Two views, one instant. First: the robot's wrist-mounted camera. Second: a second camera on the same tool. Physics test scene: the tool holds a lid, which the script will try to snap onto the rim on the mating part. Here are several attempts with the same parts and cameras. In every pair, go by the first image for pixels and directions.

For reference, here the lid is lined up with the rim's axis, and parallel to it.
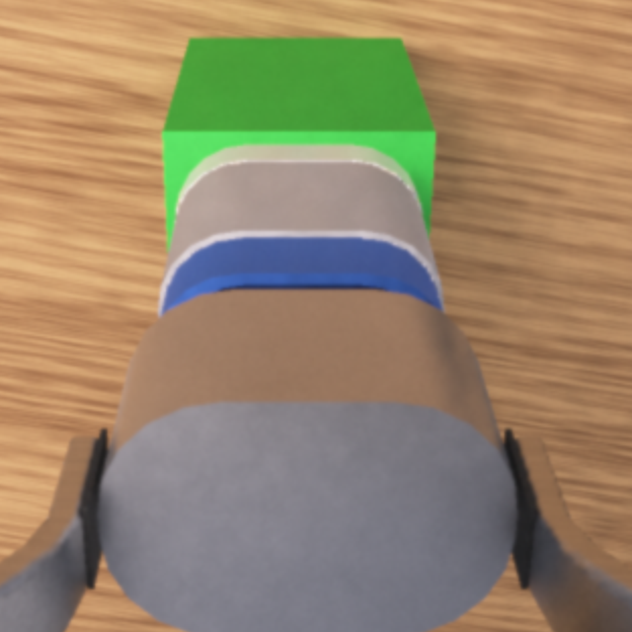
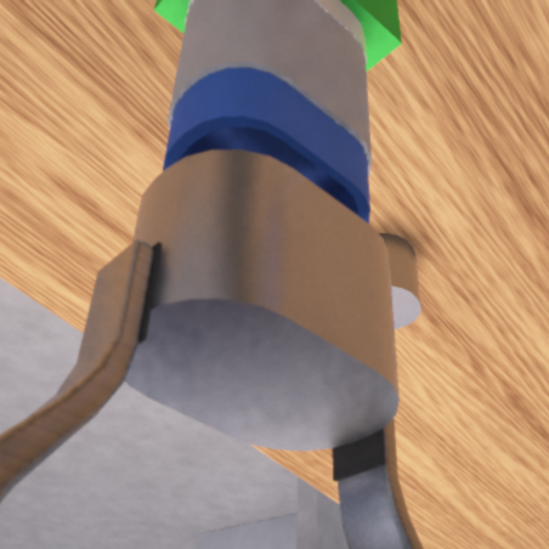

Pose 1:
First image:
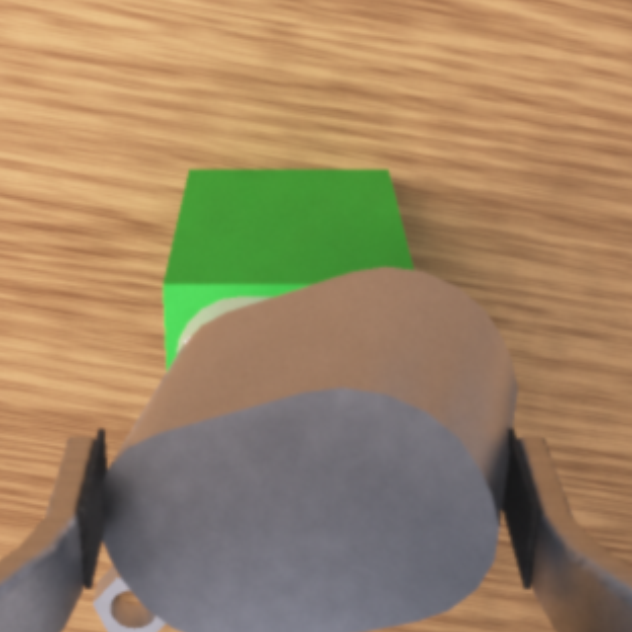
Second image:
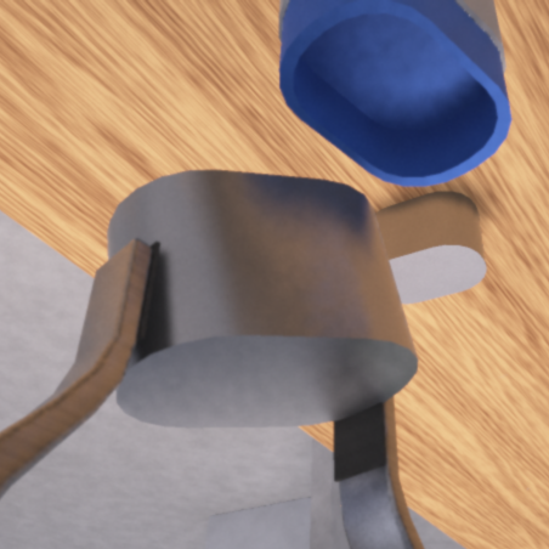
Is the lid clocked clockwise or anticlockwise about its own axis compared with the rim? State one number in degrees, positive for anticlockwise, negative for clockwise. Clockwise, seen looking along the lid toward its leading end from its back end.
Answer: +24.4

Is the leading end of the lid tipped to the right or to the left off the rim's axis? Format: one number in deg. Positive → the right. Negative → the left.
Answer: +13.2

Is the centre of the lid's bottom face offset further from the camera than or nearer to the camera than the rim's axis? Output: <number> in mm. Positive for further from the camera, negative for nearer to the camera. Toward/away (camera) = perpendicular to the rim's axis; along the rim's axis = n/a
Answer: -28.9
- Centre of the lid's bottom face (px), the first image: [338, 394]
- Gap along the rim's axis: 14.3 mm

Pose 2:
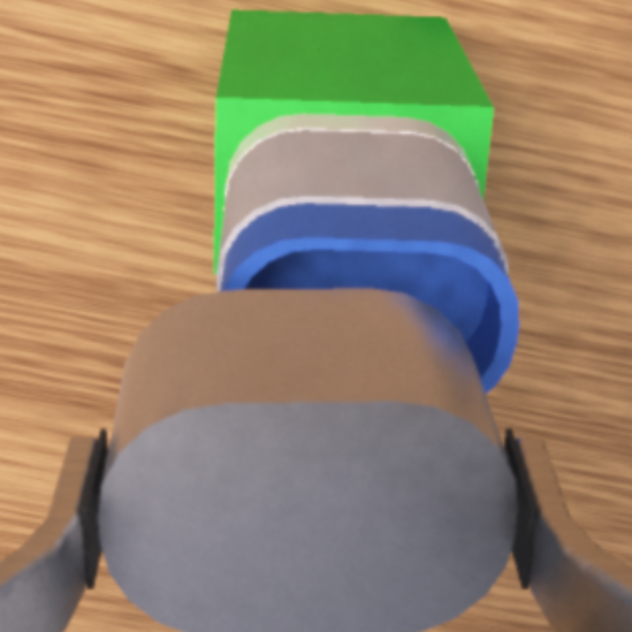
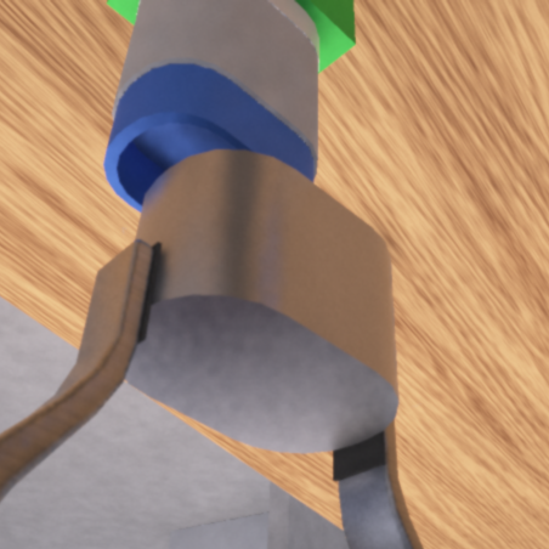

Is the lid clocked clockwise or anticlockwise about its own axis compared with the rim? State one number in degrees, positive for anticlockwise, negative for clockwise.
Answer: +2.0

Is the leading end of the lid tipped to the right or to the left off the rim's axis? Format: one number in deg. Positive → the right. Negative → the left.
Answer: -1.4

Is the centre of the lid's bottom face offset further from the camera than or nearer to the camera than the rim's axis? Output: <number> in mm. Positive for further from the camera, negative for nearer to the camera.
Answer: +4.8
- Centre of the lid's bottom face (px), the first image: [299, 398]
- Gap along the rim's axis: 9.2 mm
